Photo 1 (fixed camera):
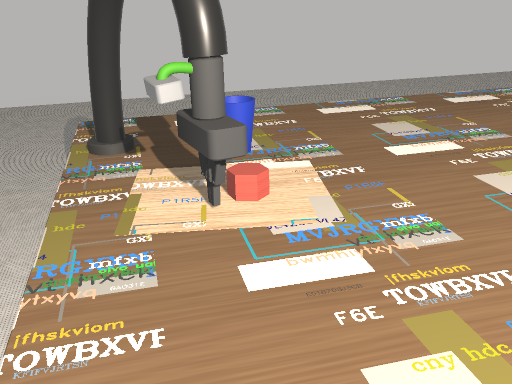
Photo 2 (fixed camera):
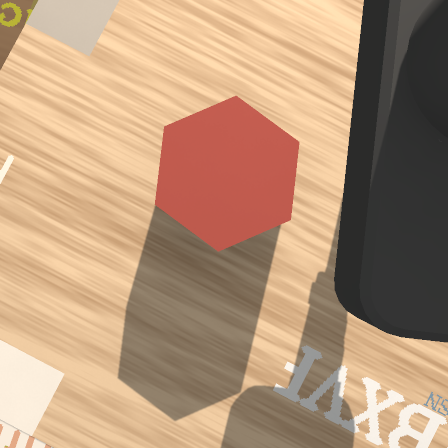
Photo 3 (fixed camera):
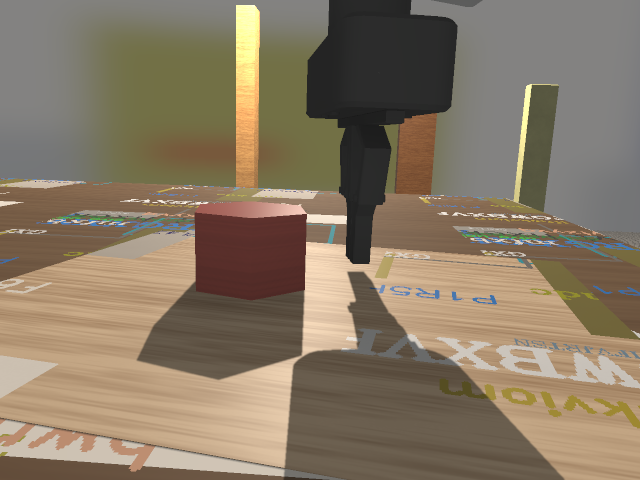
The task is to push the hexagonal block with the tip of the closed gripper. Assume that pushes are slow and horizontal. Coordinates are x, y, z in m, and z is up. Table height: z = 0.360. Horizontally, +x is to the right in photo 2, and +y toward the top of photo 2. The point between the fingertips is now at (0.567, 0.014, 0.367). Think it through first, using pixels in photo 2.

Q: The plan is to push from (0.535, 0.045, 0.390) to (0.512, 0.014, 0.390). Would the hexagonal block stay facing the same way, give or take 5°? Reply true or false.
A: Center of mass: (227, 178)
Path: (306, 67) to (251, 140)
Looking along the push, its line passes 0.001 m right of the center of mass.
That leaves almost no lever to turn it.
Answer: true
